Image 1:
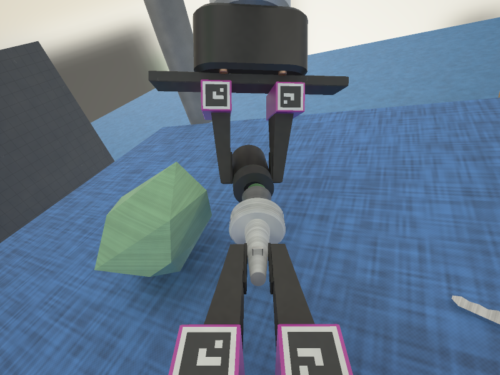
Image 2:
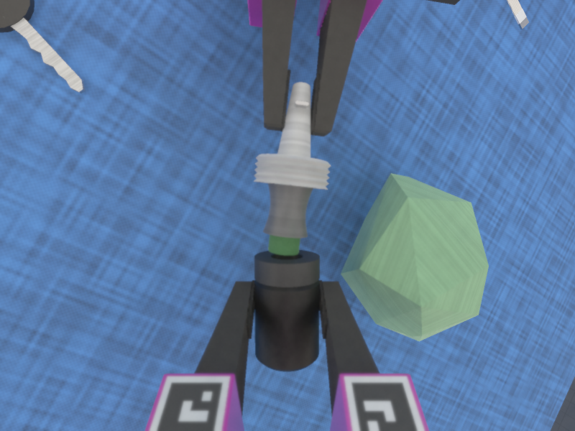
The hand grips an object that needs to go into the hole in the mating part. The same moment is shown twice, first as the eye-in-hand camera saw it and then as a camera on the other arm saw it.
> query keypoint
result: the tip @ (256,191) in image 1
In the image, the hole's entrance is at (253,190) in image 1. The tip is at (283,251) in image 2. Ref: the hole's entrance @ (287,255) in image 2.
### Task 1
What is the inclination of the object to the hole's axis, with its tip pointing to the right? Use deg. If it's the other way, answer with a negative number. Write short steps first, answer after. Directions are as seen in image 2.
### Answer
Tip at (283,251)
50 mm back along its center line: (298,116)
If it were straight, that would be at (283,115)
The difference has a component of 15.2 px to the right
At about 2.77 px/mm, that's 15.2 / 2.77 = 5.5 mm
Its tail end leans asin(5.5 / 50) = 6° that way, so its tip points to the left
Answer: -6

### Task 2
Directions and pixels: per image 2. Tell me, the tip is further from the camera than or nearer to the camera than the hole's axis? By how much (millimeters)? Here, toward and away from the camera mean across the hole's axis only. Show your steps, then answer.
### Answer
Image 2: tip at (283,251), hole at (287,255)
Image 1: tip at (256,191), hole at (253,190)
Let g be the gap along the axis, d the offset away from image 2's camera, and s the offset to the right in image 2
s ≈ -1.4 mm
In image 2 it looks 1.5 mm out along the axis: 0.97 g + 0.22 d = 1.5
In image 1 it looks 0.8 mm out along the axis: 0.59 g + 0.79 d - 0.17 s = 0.8
Solving: g = 1.7 mm, d = -0.5 mm
Answer: 0.5 mm nearer
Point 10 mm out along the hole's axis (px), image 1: (255,200)
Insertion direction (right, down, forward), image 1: [-0.10, -0.55, 0.83]
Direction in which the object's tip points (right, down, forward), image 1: [0.01, -0.55, 0.83]
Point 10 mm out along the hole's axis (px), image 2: (287,229)
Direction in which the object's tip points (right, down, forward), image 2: [-0.11, 0.99, 0.07]
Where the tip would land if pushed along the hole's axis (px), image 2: (283,256)
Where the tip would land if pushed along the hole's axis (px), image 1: (256,189)
